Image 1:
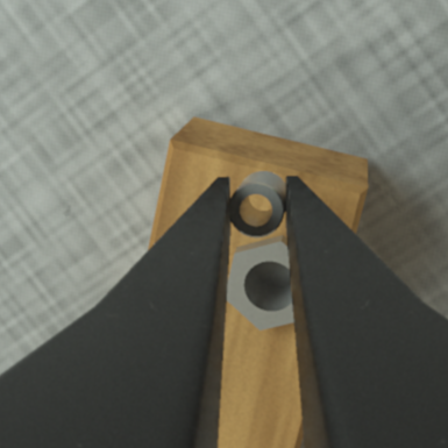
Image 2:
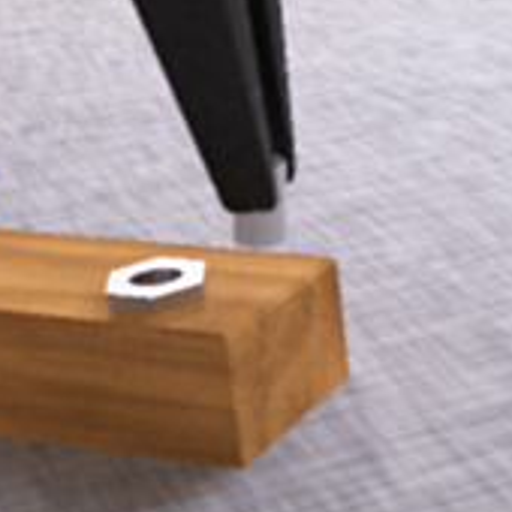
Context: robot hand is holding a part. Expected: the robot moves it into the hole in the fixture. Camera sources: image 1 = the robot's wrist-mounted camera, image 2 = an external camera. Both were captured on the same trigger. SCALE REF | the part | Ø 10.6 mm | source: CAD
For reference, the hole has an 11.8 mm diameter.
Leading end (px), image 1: (263, 196)
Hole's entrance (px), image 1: (270, 286)
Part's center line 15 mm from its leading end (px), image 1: (256, 208)
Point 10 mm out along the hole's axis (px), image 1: (265, 304)
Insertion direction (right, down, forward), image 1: [0.13, -0.21, 0.97]
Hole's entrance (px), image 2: (155, 277)
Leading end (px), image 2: (259, 237)
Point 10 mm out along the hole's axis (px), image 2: (149, 231)
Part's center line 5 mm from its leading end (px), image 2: (259, 215)
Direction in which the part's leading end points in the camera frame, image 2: [-0.05, 0.94, 0.35]
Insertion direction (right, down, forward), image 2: [0.07, 0.95, 0.30]
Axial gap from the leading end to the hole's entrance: 8.2 mm
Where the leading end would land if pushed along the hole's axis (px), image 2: (264, 275)
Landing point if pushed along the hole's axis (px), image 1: (267, 185)

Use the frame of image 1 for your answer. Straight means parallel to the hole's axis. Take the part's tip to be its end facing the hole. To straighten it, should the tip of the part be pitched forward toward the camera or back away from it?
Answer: The tip should be pitched forward toward the camera.

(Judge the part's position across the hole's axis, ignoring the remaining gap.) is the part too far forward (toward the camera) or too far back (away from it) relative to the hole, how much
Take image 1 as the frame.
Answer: too far forward, 21.8 mm

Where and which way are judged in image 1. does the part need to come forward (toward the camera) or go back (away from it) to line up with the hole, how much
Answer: back, 21.8 mm
